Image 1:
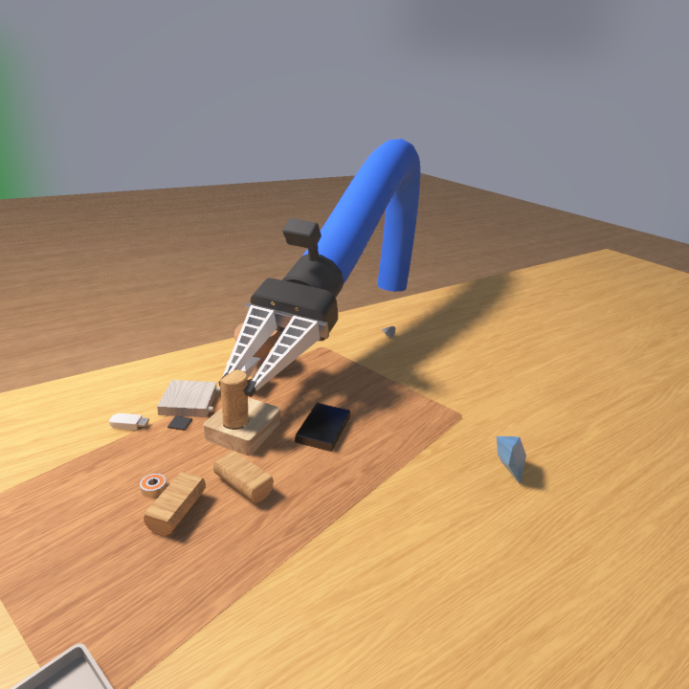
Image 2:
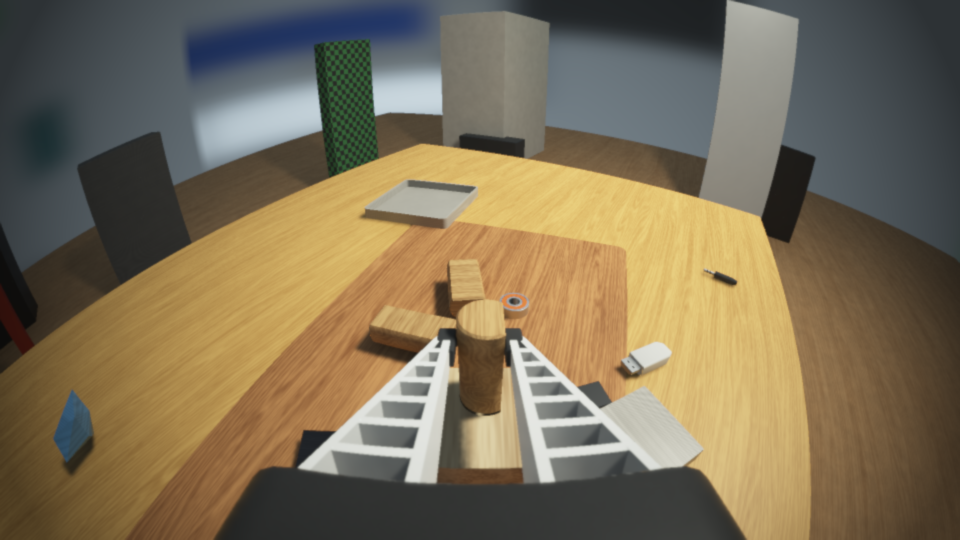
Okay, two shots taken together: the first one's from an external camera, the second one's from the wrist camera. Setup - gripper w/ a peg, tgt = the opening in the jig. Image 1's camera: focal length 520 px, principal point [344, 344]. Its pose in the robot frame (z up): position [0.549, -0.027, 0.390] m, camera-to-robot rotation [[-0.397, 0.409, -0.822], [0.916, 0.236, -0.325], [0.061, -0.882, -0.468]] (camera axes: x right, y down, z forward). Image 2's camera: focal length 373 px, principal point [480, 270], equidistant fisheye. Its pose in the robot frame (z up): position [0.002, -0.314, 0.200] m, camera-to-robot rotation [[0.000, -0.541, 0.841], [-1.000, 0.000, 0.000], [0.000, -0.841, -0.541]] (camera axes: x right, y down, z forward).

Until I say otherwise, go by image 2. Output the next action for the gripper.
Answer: It's lined up and straight, so push it straight in.
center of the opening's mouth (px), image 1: [235, 421]
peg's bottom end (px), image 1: [235, 420]
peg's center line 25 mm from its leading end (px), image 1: [234, 403]
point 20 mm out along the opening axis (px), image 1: [234, 407]
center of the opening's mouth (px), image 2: [485, 395]
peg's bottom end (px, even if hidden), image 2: [485, 394]
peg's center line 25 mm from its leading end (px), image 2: [485, 366]
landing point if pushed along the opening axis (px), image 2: [485, 395]
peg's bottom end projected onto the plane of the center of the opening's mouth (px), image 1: [235, 421]
